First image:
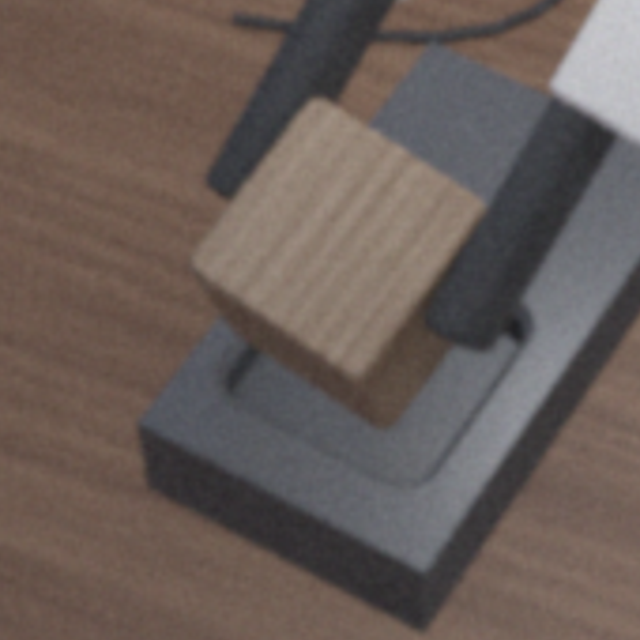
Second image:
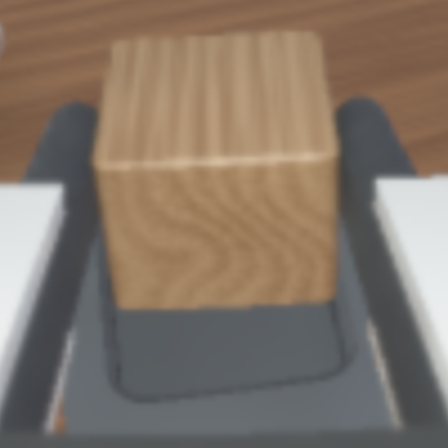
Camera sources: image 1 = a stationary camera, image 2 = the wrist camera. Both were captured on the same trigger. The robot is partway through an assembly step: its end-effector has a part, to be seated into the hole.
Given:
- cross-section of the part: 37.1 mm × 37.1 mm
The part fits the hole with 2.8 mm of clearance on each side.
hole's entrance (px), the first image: (374, 350)
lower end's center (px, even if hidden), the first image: (366, 298)
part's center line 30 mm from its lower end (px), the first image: (336, 237)
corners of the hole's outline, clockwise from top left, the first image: (336, 220), (534, 317), (414, 488), (212, 383)
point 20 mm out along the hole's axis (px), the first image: (373, 286)
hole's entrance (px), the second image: (220, 281)
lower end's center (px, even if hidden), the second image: (225, 236)
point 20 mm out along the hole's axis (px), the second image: (219, 228)
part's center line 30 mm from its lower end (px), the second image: (215, 98)
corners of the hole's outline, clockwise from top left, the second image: (102, 202), (309, 177), (351, 365), (119, 396)
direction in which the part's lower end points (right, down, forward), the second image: [0.06, 0.88, 0.48]
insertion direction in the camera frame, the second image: [0.02, 0.70, 0.72]
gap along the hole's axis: 1.6 cm
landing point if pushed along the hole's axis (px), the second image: (226, 279)
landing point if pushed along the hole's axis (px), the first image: (367, 349)
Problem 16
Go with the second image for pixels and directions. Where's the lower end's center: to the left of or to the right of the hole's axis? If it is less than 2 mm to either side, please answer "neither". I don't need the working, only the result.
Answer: neither
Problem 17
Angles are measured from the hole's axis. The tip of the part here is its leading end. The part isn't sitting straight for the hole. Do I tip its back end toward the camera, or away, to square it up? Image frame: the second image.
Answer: Toward
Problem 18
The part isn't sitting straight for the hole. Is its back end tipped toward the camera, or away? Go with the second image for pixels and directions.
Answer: Away
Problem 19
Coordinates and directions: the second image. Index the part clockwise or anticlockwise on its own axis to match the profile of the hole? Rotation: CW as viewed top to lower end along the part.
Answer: anticlockwise
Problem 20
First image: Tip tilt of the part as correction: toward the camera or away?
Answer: As correction, the tip should be tilted 15° toward the camera.
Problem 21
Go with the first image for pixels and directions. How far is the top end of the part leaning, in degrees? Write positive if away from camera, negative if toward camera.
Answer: -15°
